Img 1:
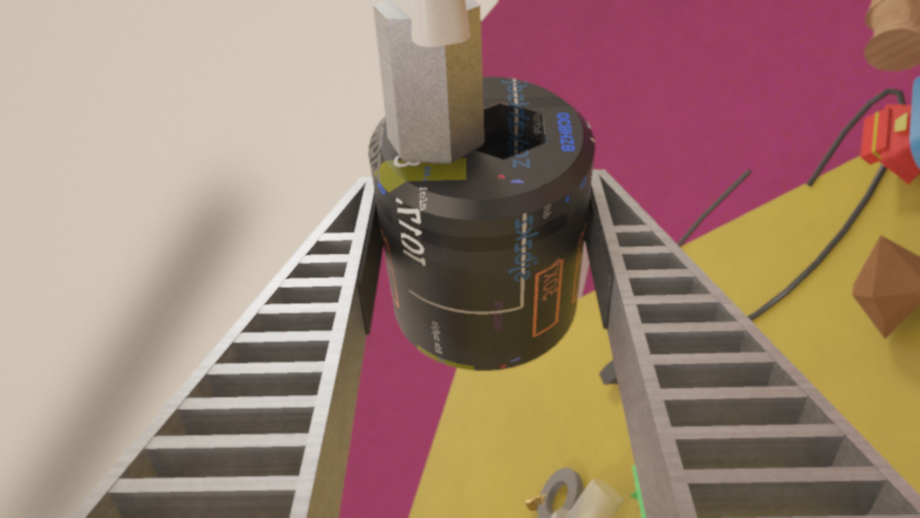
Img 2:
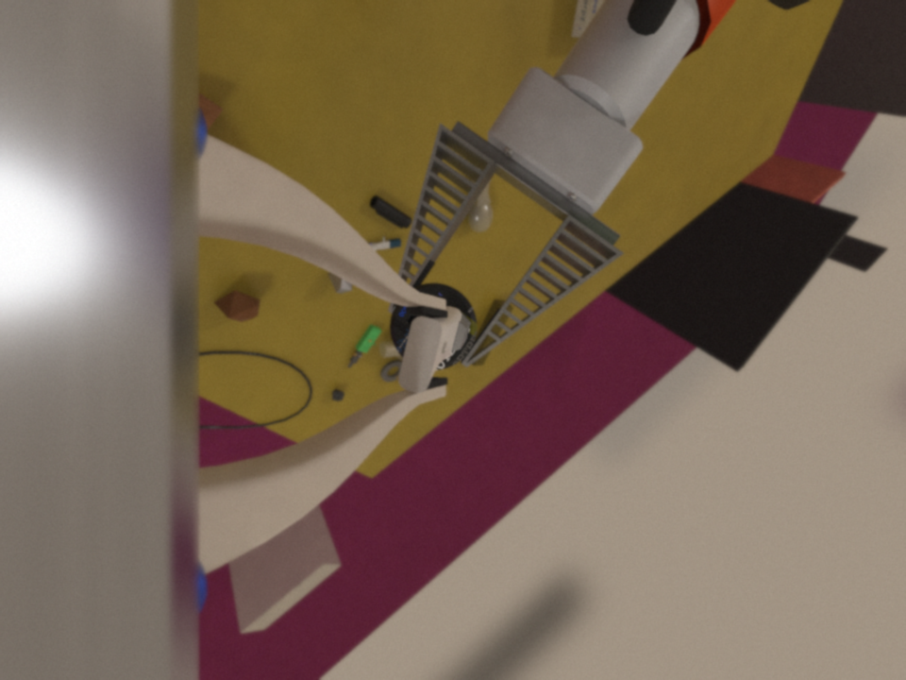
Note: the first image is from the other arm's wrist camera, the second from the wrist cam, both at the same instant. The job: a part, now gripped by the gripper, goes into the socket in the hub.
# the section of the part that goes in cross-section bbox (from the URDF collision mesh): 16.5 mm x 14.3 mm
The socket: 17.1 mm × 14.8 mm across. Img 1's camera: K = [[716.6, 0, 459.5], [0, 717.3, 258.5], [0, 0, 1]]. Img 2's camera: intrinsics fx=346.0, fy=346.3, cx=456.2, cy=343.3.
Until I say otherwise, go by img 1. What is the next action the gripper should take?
Swing the part's back end 11 degrees to the near side, pivoting on its tip. Twist it 20 degrees clockwise, as seen from its back end. Shift the part 11.4 mm right and 5.4 mm to the far side. Then push it straight in.
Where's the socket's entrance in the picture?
(501, 129)
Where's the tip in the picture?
(435, 143)
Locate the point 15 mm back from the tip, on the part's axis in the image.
(429, 56)
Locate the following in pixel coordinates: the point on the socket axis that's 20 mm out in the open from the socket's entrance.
(501, 22)
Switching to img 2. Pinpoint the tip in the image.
(453, 326)
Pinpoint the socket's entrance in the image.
(425, 322)
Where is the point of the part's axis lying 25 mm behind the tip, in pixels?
(444, 334)
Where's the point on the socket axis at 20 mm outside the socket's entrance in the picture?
(420, 319)
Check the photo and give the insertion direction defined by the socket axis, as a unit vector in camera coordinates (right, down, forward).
[0.01, 0.00, 1.00]
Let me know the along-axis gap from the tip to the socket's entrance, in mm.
1.6 mm
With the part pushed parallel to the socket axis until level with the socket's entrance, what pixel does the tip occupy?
(453, 326)
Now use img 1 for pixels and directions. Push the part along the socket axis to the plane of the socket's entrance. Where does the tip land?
(436, 151)
